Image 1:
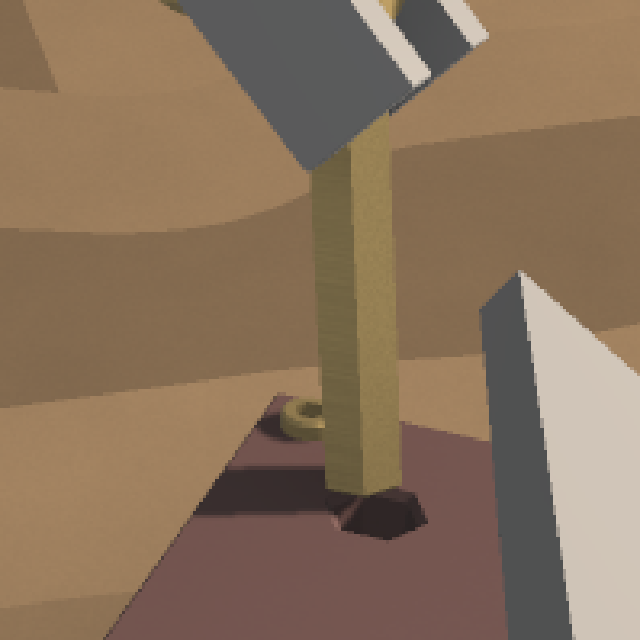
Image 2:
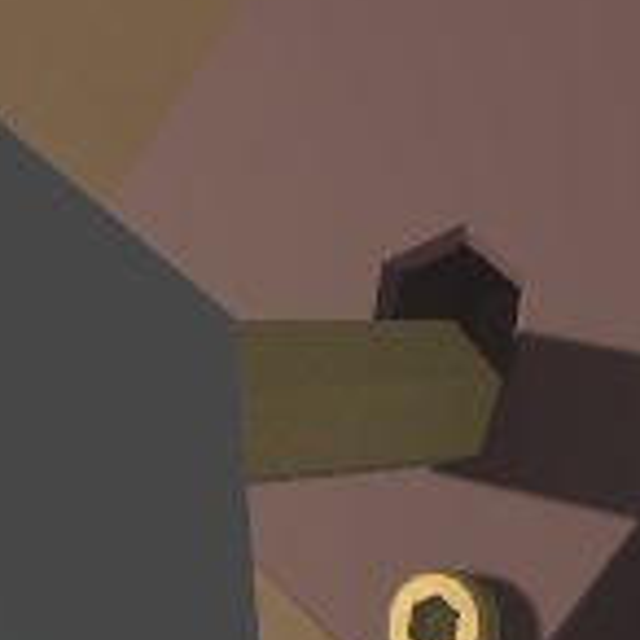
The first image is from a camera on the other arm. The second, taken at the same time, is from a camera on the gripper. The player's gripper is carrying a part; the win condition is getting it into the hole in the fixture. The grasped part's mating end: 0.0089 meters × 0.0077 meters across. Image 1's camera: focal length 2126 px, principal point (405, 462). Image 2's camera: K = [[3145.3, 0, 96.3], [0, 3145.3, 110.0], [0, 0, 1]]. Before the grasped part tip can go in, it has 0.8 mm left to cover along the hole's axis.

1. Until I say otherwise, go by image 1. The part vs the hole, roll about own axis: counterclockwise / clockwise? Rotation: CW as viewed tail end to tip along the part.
Clockwise
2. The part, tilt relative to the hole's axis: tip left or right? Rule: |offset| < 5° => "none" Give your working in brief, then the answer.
Tip at (363, 481)
30 mm back along its center line: (351, 201)
If it were straight, that would be at (390, 215)
The difference has a component of 41.0 px left
At about 10.44 px/mm, that's 41.0 / 10.44 = 3.9 mm
Its tail end leans asin(3.9 / 30) = 7° that way, so its tip points right
Answer: Right
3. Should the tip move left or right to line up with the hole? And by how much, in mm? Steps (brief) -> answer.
Tip at (363, 481), hole at (375, 510)
Gap along the axis ≈ 0.8 mm
Pushed straight in, it lands at (362, 487)
Its miss has a component of 15.6 px left
Scale that way ≈ 9.81 px/mm
Offset = 15.6 / 9.81 = 1.6 mm
Answer: Right, 1.6 mm
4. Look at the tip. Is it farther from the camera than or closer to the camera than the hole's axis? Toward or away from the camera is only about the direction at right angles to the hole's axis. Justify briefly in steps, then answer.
Image 1: tip at (363, 481), hole at (375, 510)
Image 2: tip at (433, 394), hole at (447, 319)
Let g be the gap along the axis, d the offset away from image 1's camera, and s the offset to the right in image 1
s ≈ -1.6 mm
In image 1 it looks 2.9 mm out along the axis: 0.84 g + 0.54 d = 2.9
In image 2 it looks 4.2 mm across the axis (down is positive): 0.99 d - 0.14 s = 4.2
Solving: g = 0.9 mm, d = 4.0 mm
Answer: Farther
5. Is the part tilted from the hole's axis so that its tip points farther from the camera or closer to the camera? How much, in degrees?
Closer, 6°
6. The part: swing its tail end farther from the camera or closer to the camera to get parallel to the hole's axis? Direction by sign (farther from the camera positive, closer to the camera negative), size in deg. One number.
-6
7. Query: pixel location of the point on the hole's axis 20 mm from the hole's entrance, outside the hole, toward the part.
(394, 337)
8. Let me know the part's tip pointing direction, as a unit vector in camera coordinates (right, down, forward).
[0.03, 0.90, 0.43]
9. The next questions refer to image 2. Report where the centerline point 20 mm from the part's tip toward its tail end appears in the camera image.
(270, 402)
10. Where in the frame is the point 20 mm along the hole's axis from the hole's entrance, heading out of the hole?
(261, 262)
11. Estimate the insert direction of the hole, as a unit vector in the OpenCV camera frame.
[0.57, 0.20, 0.80]
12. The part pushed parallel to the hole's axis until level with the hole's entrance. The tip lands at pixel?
(440, 395)
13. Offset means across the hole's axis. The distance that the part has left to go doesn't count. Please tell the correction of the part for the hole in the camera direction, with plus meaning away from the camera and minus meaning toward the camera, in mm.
+0.9 mm
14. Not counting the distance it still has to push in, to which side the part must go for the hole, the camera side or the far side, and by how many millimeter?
To the far side, 0.9 mm.
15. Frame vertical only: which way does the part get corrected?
Toward the top
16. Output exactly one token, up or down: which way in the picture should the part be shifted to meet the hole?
up
